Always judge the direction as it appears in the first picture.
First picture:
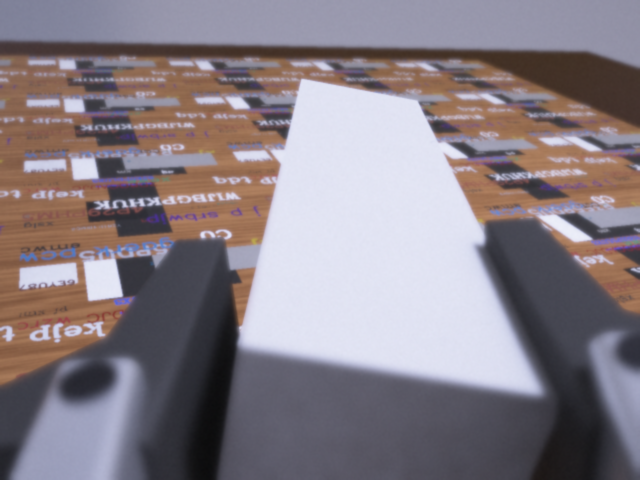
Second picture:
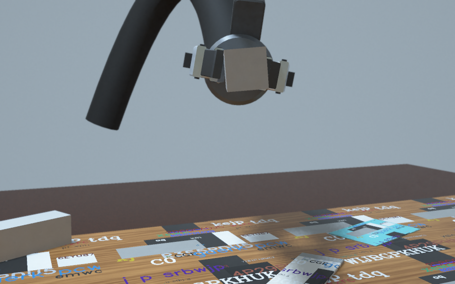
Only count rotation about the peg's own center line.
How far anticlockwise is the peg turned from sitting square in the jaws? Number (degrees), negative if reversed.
-15
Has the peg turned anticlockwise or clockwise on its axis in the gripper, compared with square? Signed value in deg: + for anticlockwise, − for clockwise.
-15
